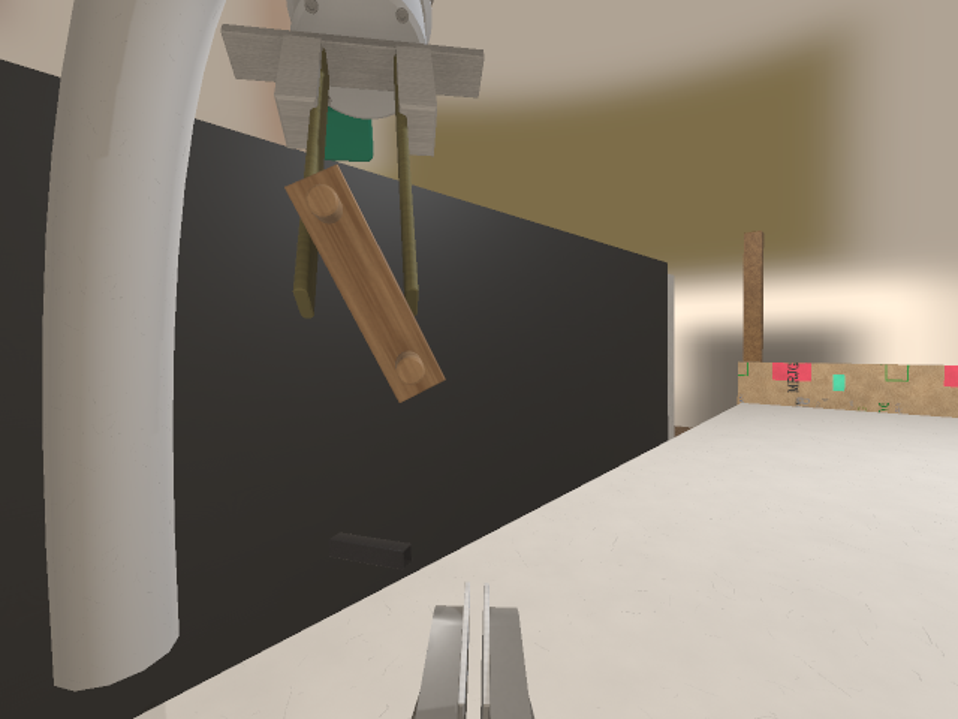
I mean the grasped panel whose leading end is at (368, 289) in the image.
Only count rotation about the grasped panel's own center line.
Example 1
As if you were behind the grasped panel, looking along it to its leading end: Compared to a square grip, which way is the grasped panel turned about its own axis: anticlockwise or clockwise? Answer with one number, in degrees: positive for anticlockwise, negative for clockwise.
-25
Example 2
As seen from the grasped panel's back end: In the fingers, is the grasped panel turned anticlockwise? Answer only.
no
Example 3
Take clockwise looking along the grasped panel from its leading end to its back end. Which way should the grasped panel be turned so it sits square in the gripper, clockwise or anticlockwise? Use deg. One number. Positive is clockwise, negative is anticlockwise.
25
